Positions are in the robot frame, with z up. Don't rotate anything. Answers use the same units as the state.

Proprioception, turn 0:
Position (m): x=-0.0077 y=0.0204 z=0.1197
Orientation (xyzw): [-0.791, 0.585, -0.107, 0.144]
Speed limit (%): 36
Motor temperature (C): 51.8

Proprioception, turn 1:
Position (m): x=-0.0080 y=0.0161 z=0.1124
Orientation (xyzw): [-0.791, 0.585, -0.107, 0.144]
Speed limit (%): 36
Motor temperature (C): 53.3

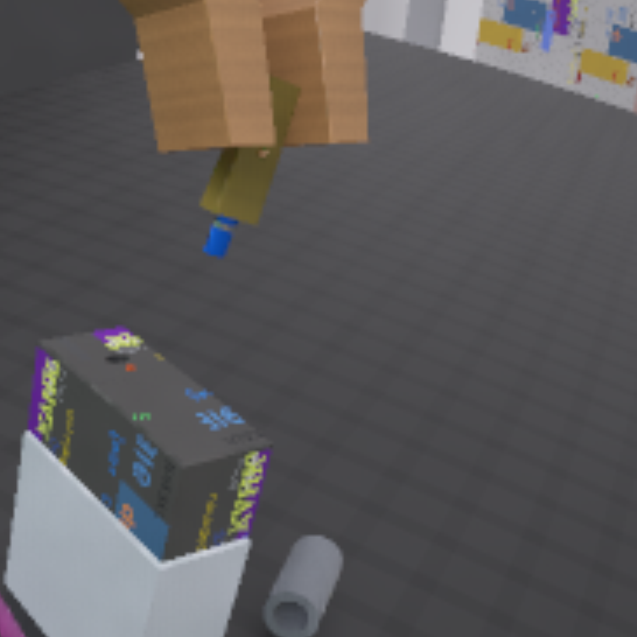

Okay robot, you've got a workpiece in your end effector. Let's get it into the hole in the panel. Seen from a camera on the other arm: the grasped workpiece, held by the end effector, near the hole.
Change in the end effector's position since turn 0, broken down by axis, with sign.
x=-0.0003 y=-0.0043 z=-0.0073
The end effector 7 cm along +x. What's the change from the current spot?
x=0.0700 y=0.0000 z=0.0000
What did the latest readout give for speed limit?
36%
